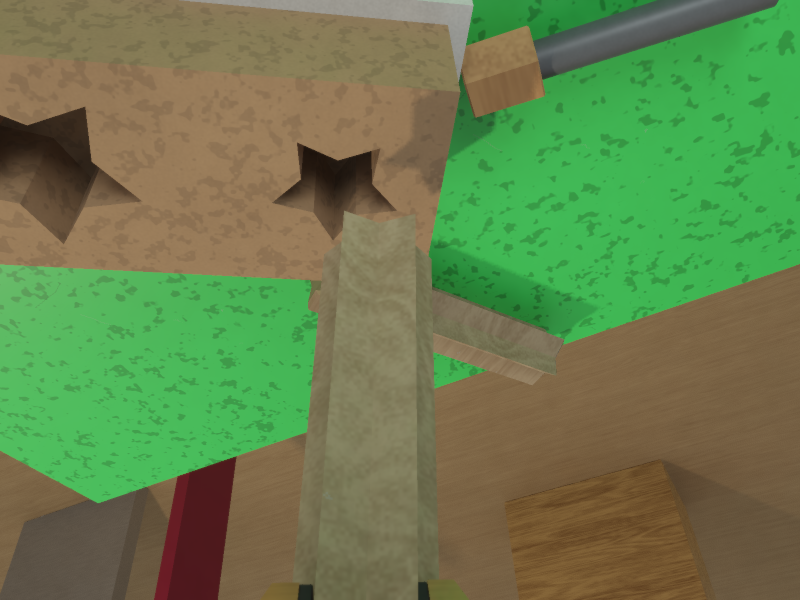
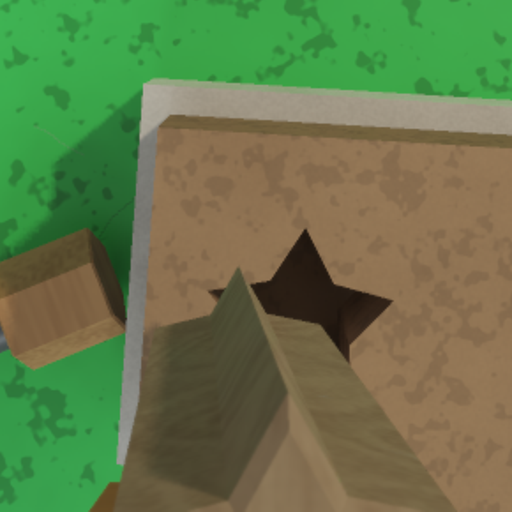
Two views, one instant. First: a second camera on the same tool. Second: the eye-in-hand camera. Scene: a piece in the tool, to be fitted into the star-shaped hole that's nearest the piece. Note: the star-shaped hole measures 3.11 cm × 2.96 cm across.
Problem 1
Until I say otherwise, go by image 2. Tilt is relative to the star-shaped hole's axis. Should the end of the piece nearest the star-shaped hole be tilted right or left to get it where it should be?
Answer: right
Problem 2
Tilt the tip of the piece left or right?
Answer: Right
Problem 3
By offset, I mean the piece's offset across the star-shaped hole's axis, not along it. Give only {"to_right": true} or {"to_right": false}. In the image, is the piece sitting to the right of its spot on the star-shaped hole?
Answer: {"to_right": false}
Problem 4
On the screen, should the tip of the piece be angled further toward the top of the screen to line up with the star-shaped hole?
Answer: Yes
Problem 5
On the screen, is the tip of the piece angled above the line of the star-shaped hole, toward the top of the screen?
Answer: No
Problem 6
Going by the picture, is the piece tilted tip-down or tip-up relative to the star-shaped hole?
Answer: tip-down
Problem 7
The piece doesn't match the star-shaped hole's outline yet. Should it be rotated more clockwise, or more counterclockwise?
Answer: It should be rotated more clockwise.
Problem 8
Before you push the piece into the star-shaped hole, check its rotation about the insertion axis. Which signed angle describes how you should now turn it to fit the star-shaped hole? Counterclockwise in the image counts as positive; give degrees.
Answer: -4°
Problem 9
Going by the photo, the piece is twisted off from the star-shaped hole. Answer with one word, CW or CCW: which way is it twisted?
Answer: CCW
